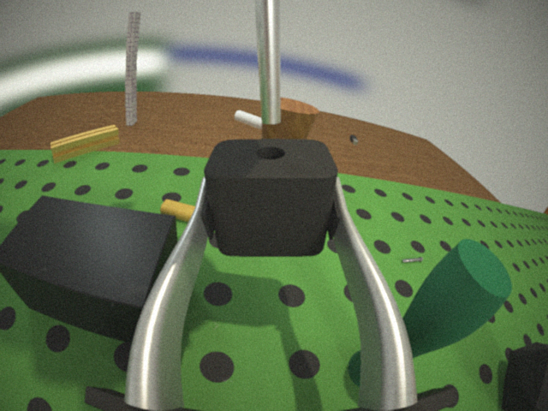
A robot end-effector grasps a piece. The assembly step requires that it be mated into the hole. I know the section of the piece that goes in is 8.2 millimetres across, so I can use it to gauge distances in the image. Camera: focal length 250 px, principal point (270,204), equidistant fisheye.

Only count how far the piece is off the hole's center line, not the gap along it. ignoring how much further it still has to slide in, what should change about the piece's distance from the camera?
make it farther

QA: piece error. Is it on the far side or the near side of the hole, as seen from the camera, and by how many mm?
Near side, 1.7 mm

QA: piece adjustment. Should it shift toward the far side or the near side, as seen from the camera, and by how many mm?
Far side, 1.7 mm

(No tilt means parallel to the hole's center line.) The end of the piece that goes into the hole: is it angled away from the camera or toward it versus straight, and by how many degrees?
Toward the camera, 4°

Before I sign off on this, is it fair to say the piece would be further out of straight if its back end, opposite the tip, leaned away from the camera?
Yes

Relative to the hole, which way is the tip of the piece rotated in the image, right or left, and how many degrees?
Right, 2 degrees

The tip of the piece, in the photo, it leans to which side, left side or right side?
right
